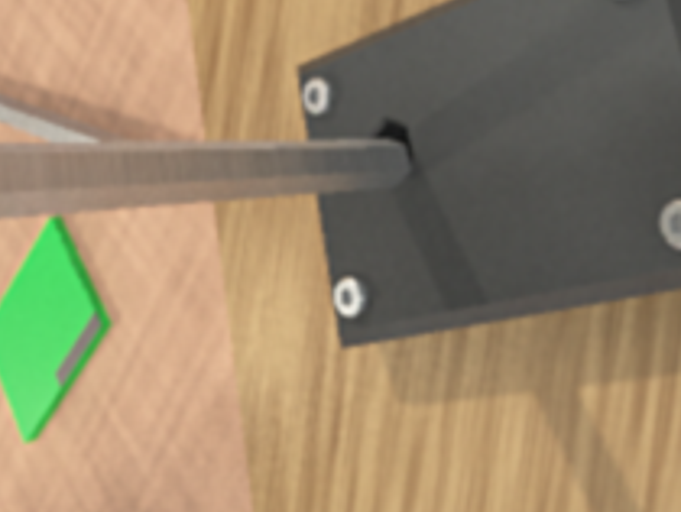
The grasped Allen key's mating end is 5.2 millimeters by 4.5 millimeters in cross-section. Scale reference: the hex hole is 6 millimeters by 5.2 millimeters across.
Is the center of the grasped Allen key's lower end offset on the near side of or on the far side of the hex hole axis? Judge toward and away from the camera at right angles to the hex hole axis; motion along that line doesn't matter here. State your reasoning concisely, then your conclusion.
Tip at (393, 163), hex hole at (389, 147)
Gap along the axis ≈ 0.8 mm
Pushed straight in, it lands at (398, 162)
Its miss has a component of 9.0 px to the near side
Scale that way ≈ 6.87 px/mm
Offset = 9.0 / 6.87 = 1.3 mm
So: Near side
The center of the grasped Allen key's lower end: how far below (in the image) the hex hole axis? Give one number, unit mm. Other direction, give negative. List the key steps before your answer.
Tip at (393, 163), hex hole at (389, 147)
Gap along the axis ≈ 0.8 mm
Pushed straight in, it lands at (398, 162)
Its miss has a component of 16.2 px toward the bottom of the picture
Scale that way ≈ 9.23 px/mm
Offset = 16.2 / 9.23 = 1.8 mm
So: 1.8
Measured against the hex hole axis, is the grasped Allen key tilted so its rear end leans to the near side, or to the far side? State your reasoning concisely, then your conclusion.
If it were straight, the grasped Allen key would be seen about 42° from end-on
It's seen about 38° from end-on
Its rear end leans 42 - 38 = 4° to the near side, so its tip points to the far side
So: Near side
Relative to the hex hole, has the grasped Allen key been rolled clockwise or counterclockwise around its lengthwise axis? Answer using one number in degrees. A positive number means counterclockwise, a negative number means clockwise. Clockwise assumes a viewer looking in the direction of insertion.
1
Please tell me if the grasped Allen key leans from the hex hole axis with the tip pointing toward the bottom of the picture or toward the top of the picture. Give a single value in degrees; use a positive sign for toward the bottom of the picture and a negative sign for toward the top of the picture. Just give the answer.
0
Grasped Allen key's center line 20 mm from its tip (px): (252, 169)
